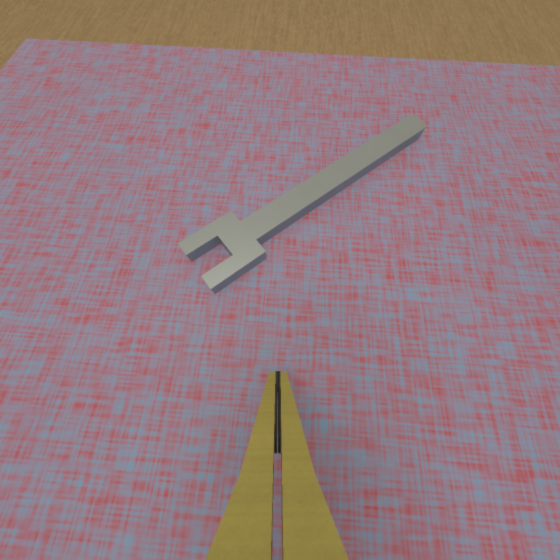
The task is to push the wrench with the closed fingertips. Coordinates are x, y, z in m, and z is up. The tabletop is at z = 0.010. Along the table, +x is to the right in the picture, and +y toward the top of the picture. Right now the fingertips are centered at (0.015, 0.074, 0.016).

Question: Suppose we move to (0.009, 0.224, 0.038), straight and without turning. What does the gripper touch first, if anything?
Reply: Nothing

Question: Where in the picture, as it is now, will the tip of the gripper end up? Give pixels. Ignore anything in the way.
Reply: (271, 147)

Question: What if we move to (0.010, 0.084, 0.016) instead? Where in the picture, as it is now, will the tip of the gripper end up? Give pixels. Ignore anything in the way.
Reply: (269, 357)

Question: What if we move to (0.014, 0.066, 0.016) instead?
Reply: (277, 391)

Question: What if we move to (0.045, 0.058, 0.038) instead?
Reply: (345, 416)
